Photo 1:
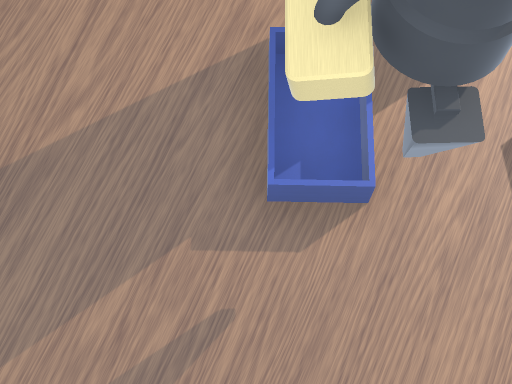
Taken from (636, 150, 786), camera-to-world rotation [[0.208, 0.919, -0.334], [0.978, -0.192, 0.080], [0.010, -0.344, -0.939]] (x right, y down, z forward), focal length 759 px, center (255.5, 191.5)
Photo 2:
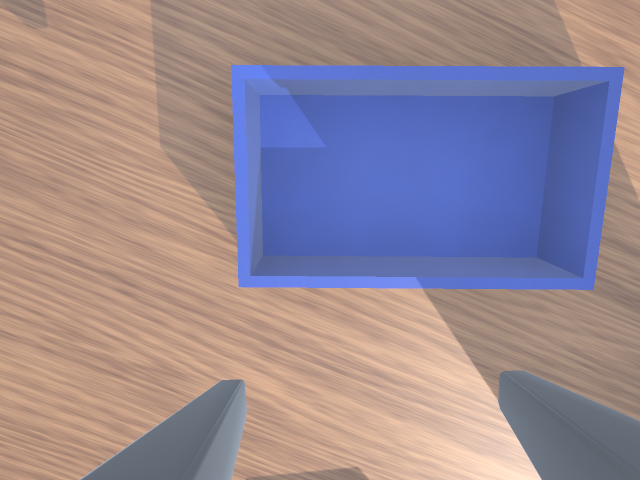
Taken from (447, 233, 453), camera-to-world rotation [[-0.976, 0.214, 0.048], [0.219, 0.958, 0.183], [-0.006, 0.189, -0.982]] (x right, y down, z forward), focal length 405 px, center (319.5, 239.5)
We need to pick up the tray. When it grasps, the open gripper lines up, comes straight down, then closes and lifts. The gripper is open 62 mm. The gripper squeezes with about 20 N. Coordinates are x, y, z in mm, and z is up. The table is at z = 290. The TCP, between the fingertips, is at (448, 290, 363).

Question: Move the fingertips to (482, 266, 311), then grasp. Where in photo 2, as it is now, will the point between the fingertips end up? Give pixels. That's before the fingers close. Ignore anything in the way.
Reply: (248, 273)

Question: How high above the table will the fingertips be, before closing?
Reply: 21 mm

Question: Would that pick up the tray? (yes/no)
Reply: no
